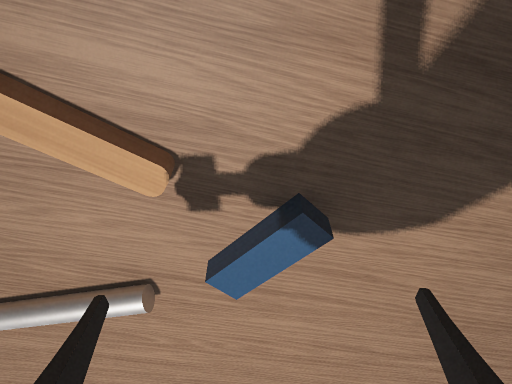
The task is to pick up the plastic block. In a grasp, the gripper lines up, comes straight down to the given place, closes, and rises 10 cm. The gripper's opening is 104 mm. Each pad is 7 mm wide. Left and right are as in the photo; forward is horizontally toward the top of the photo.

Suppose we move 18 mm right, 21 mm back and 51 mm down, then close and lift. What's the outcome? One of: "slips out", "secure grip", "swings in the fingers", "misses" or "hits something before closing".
secure grip

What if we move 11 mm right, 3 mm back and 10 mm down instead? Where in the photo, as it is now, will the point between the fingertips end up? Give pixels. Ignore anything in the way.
[289, 279]
